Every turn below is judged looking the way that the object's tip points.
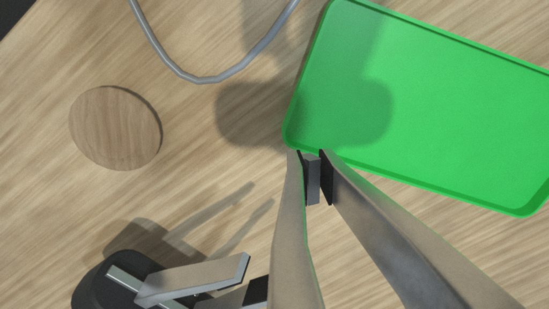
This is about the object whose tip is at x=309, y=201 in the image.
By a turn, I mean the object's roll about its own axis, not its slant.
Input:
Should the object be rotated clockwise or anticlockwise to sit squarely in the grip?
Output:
clockwise
